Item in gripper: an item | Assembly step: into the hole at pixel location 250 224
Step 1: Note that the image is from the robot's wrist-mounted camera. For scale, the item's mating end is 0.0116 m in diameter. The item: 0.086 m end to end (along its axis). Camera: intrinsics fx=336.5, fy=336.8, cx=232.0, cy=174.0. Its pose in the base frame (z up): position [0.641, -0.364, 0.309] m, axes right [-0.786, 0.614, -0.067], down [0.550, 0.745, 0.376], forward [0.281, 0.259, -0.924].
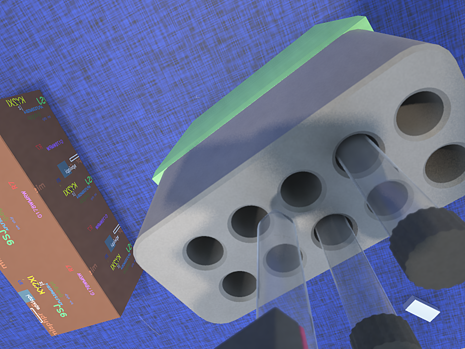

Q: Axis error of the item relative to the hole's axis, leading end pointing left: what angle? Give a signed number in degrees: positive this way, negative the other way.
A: -4
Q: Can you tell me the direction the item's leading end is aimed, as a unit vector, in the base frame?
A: [-0.02, -0.01, -1.00]
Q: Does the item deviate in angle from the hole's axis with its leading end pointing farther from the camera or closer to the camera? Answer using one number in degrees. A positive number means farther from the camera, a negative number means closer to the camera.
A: 5
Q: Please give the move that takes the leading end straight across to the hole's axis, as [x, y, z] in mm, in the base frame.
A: [9.9, 0.2, 0.0]
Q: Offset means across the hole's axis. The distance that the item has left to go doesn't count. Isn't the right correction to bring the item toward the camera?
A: No
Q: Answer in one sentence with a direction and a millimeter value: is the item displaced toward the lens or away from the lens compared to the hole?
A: It is displaced 5.0 mm toward the lens.
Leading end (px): (275, 212)
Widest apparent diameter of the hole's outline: 40 px
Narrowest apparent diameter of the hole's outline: 32 px
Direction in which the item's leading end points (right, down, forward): [0.07, -0.39, 0.92]
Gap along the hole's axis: 2.5 mm
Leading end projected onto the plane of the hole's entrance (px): (274, 208)
